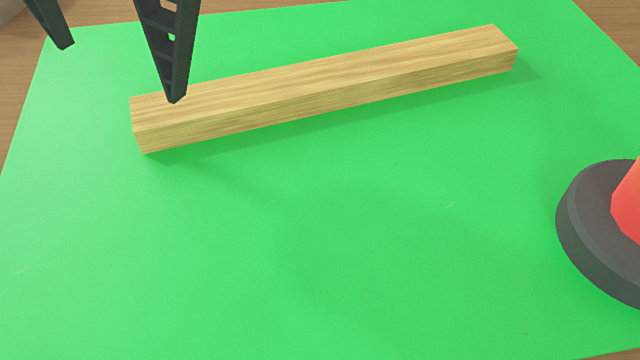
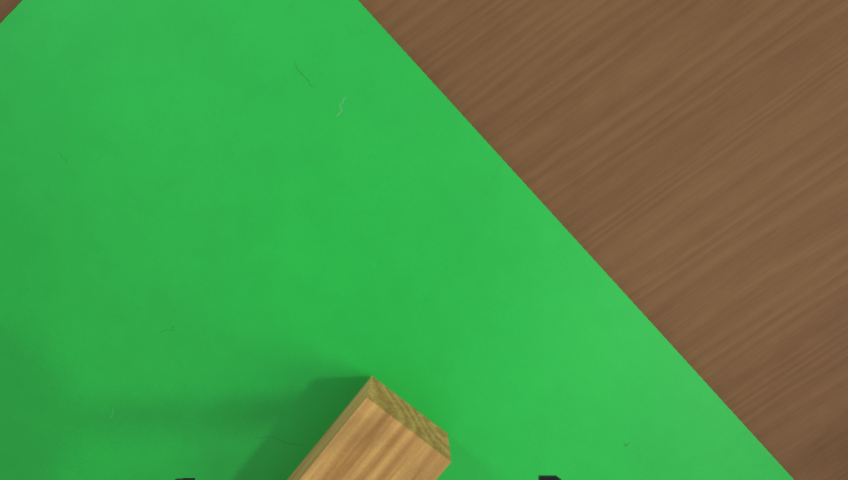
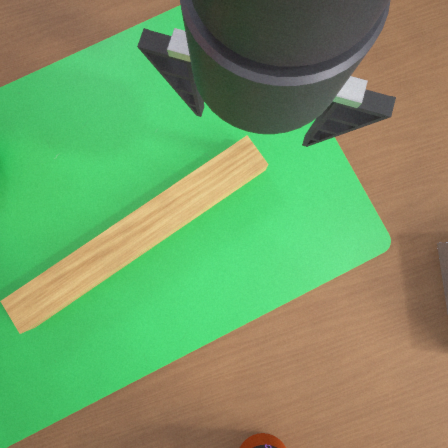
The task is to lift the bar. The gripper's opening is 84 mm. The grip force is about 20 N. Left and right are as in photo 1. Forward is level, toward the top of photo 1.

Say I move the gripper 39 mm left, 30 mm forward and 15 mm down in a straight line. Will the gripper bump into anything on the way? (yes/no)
no
